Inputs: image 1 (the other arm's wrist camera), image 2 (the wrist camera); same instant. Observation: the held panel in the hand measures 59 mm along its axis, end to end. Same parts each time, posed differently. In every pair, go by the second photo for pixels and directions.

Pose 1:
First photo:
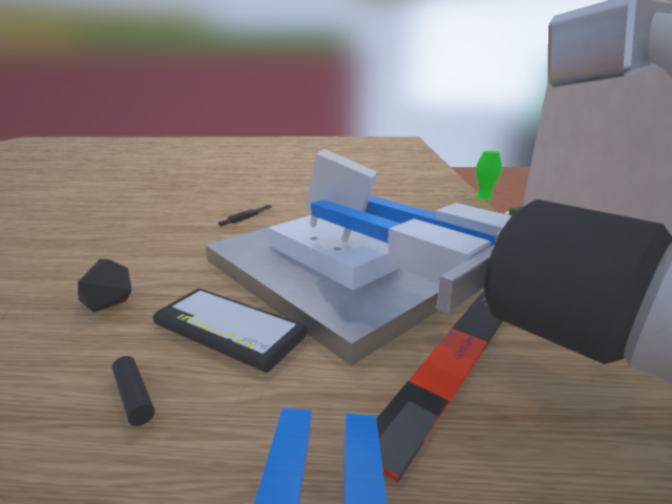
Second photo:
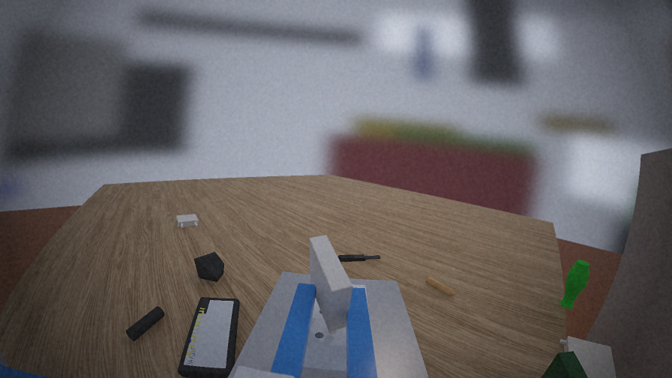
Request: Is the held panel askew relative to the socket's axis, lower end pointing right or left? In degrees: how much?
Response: right, 1°

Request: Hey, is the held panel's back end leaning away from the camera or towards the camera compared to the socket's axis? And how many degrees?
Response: towards, 20°

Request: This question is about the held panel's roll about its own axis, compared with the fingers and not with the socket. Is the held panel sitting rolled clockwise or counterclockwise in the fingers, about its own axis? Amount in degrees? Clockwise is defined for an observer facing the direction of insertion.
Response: counterclockwise, 23°

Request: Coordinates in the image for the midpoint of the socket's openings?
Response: [321, 322]

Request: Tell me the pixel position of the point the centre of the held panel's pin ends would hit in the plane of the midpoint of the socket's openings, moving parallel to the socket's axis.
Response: [325, 323]

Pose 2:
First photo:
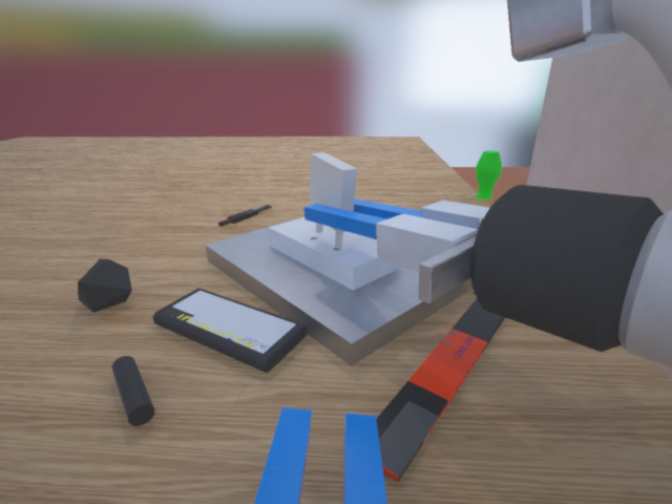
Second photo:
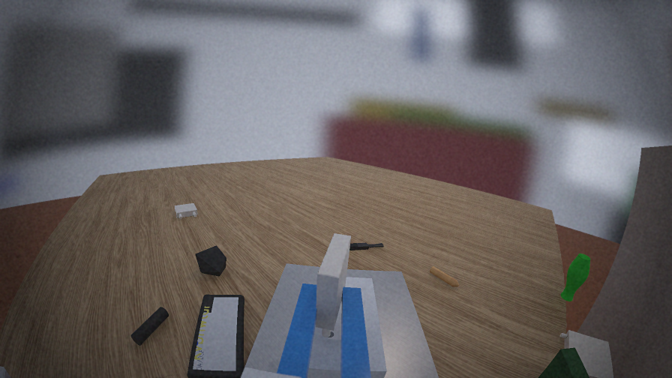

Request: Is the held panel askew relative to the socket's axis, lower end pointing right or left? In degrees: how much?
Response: 0°

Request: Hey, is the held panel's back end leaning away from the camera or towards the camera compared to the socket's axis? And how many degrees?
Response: towards, 6°

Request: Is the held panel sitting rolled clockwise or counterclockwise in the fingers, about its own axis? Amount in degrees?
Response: clockwise, 9°

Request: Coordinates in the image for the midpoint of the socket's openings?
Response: [330, 320]

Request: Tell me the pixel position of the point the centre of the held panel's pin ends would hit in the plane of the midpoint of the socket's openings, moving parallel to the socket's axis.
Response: [330, 324]

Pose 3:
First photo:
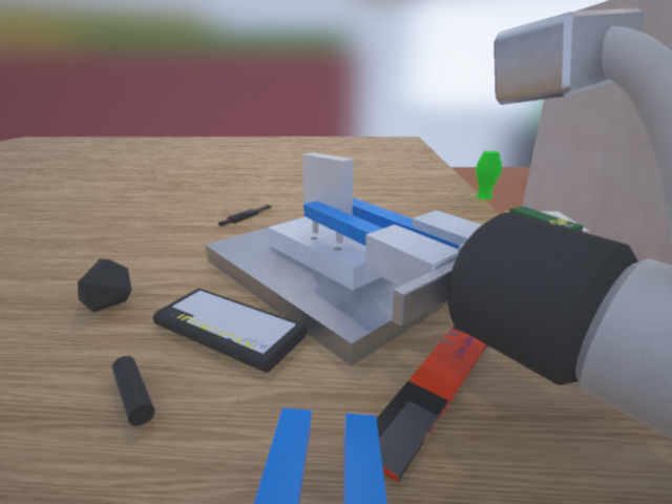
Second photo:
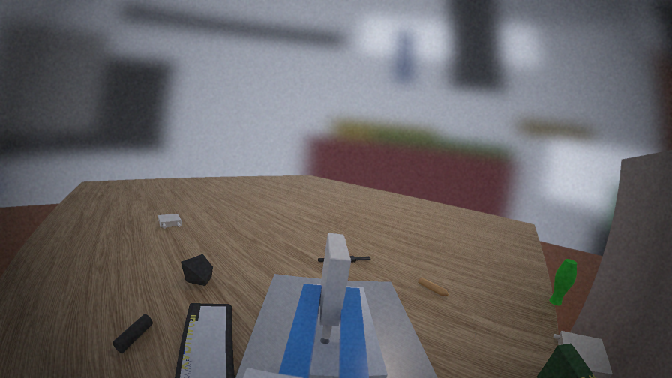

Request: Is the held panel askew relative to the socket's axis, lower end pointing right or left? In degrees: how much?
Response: left, 2°

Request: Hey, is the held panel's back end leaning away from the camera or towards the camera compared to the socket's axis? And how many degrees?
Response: away, 1°

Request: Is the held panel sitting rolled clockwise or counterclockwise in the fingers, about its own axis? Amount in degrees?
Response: counterclockwise, 5°

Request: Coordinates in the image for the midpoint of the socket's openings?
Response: [324, 327]

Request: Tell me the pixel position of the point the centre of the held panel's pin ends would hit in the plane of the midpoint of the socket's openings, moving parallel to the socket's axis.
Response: [324, 329]
